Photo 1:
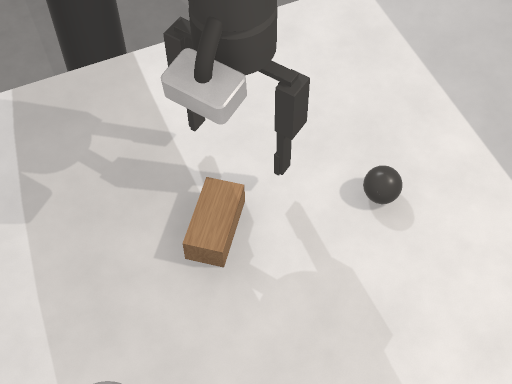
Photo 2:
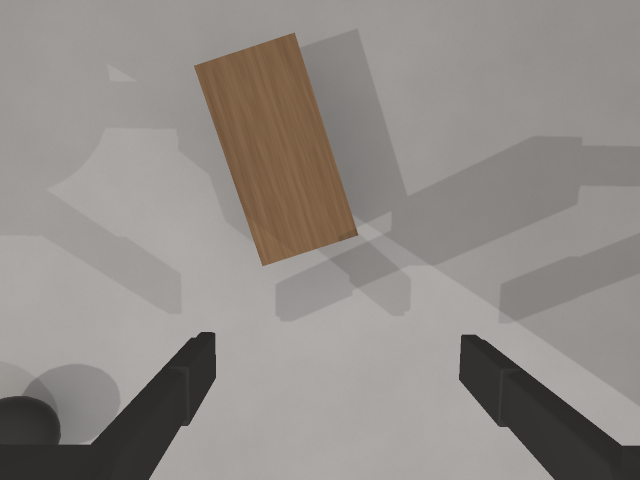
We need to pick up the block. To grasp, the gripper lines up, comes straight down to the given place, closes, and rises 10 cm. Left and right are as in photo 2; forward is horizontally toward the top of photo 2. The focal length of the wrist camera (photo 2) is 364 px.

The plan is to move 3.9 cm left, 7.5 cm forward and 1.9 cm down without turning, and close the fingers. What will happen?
It's held firmly, and lifts cleanly.

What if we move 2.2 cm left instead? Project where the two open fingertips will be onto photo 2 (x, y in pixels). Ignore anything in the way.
(156, 356) and (401, 357)

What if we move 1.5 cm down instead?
(225, 341) and (445, 342)

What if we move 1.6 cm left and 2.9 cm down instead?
(196, 329) and (398, 331)

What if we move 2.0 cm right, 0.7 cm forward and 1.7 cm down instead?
(276, 322) and (492, 324)
